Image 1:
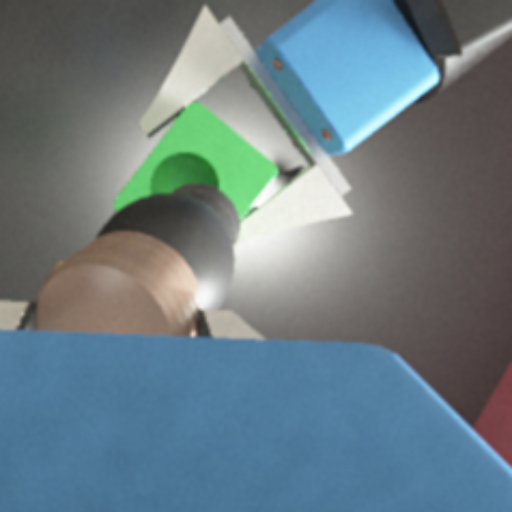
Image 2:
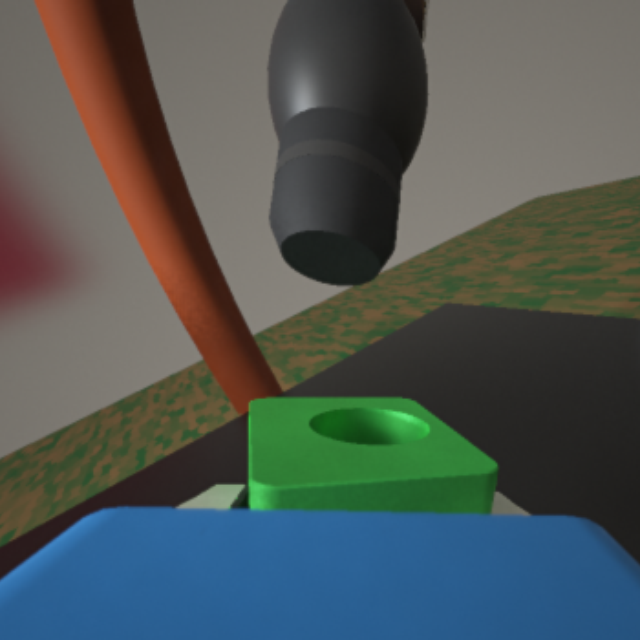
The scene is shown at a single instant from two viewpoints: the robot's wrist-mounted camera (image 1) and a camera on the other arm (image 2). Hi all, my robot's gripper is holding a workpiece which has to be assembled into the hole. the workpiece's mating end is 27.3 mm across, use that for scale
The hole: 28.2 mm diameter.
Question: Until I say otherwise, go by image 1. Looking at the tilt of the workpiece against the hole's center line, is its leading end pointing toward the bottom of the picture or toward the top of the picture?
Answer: Up
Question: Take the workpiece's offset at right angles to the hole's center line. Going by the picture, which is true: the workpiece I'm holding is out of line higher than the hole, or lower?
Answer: lower
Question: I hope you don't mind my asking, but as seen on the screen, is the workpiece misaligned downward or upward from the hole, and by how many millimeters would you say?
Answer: Downward, 12 mm
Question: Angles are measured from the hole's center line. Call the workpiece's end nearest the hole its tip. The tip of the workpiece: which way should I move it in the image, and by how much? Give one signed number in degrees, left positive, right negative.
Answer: 23°
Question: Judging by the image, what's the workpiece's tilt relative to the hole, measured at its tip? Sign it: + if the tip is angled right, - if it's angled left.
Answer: 23°
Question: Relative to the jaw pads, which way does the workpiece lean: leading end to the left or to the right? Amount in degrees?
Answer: Right, 22°
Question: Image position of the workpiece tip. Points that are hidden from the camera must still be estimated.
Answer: (203, 219)
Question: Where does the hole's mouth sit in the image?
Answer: (185, 187)
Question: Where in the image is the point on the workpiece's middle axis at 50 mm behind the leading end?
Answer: (153, 276)
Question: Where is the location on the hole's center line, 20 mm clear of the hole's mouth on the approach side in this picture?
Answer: (191, 185)
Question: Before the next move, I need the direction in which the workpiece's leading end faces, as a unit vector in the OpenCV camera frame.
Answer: [0.30, -0.33, 0.90]
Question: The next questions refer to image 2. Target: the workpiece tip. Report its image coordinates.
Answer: (331, 261)
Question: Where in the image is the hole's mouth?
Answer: (370, 424)
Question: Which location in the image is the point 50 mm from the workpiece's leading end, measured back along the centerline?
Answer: (353, 65)
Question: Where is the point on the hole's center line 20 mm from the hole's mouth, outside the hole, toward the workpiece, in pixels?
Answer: (375, 338)
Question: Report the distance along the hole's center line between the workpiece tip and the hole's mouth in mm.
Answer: 35 mm
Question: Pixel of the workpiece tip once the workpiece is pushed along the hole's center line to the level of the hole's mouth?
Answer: (328, 415)
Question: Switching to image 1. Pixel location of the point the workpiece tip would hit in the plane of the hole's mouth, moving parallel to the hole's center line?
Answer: (189, 215)
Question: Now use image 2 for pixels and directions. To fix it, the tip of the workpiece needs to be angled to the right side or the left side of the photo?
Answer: It needs to be angled to the right side.
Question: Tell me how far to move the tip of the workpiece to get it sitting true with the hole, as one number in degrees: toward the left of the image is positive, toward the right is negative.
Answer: -4°
